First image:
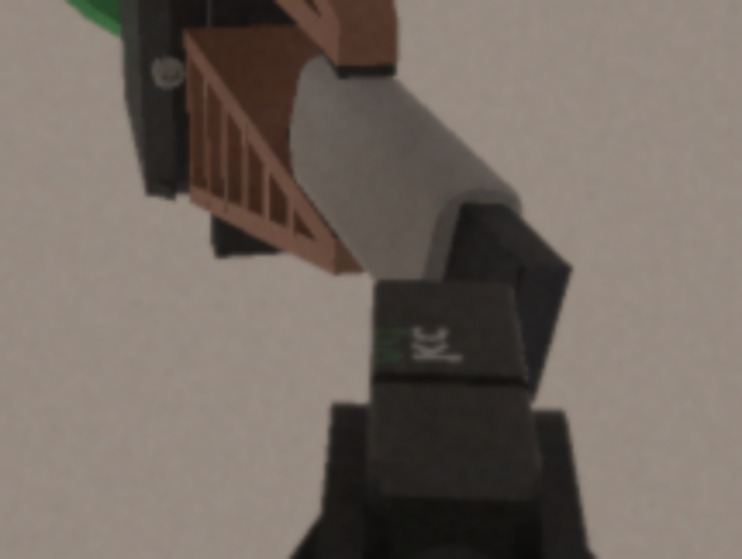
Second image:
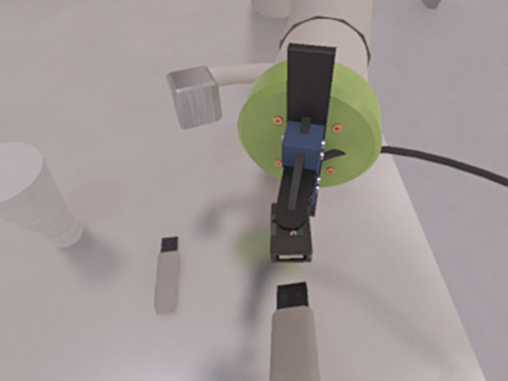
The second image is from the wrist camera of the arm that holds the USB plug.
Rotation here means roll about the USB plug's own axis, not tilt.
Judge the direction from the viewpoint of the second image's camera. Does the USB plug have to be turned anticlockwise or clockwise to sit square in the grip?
clockwise
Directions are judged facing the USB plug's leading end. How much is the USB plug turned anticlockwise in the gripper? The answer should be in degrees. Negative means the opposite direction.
-11
